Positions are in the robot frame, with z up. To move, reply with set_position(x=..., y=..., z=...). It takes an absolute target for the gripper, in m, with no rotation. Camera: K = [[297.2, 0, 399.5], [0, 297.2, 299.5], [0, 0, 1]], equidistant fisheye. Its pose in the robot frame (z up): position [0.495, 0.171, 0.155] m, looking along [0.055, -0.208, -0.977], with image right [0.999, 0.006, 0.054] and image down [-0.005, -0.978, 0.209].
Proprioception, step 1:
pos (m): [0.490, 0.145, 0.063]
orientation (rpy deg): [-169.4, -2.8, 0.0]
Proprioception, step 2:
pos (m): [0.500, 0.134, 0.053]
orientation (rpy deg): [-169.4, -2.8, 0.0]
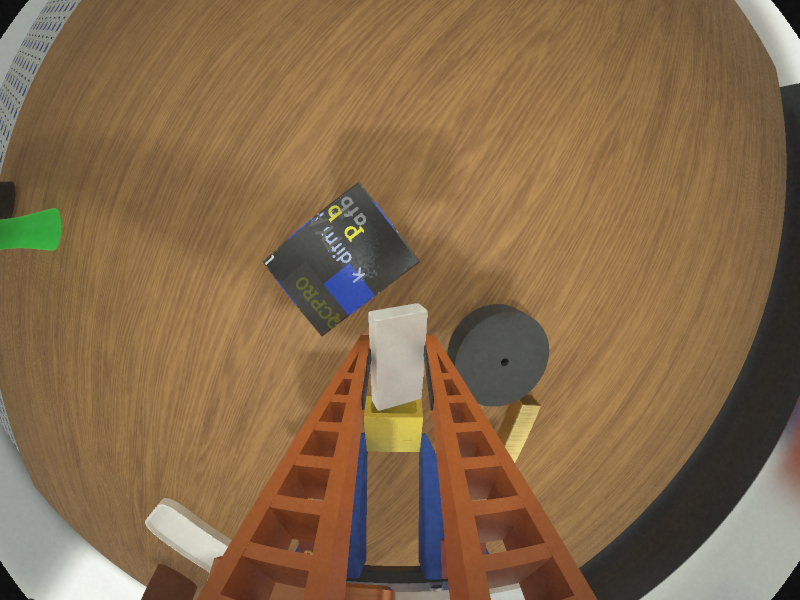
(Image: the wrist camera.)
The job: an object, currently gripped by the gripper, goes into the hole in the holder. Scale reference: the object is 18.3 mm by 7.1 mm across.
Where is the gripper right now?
[0.500, 0.134, 0.053]
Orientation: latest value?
[-169.4, -2.8, 0.0]
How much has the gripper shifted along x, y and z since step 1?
[0.010, -0.011, -0.010]
